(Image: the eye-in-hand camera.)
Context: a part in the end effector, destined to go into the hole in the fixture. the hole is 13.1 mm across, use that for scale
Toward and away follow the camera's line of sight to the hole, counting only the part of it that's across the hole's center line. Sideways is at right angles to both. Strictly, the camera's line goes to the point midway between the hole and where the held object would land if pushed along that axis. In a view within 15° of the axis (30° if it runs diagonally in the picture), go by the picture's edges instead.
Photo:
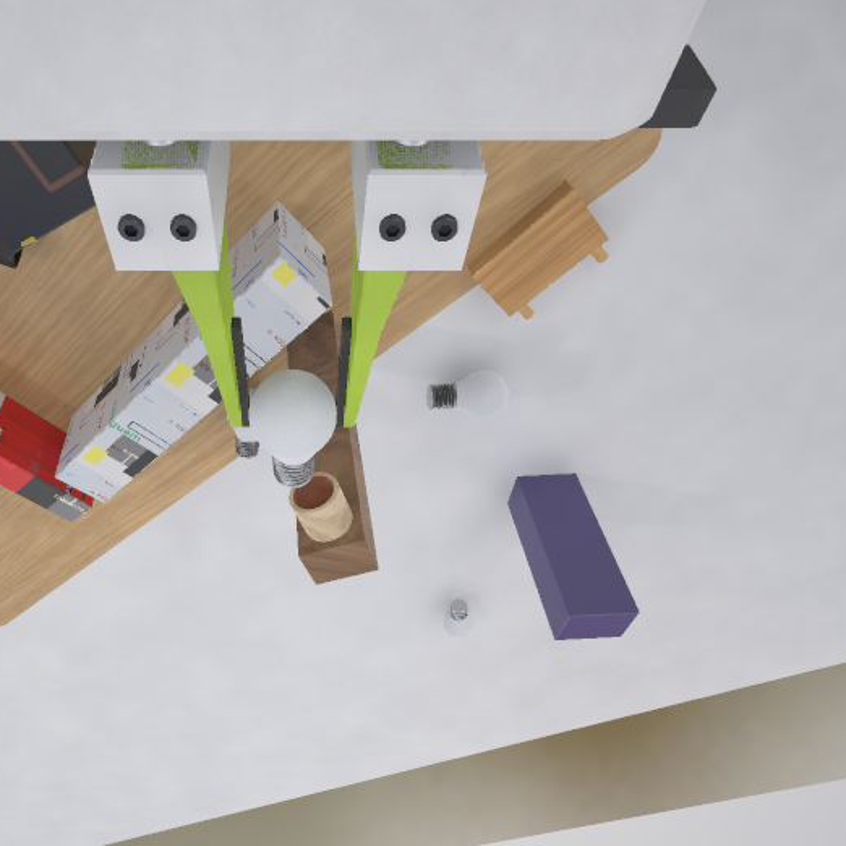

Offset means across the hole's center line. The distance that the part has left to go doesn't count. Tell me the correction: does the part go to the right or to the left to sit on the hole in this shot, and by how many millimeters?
To the right, 2 millimeters
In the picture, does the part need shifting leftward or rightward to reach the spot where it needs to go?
It needs shifting rightward.
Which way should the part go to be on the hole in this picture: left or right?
right
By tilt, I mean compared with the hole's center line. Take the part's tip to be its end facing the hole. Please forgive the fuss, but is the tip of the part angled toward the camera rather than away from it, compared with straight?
No
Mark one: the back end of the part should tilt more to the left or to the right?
left
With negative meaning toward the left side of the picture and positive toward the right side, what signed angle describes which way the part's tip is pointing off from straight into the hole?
-15.2°
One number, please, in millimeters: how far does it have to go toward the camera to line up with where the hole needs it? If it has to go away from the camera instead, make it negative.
+1 mm
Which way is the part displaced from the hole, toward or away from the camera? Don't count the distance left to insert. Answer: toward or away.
away
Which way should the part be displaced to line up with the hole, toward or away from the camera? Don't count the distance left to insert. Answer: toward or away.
toward
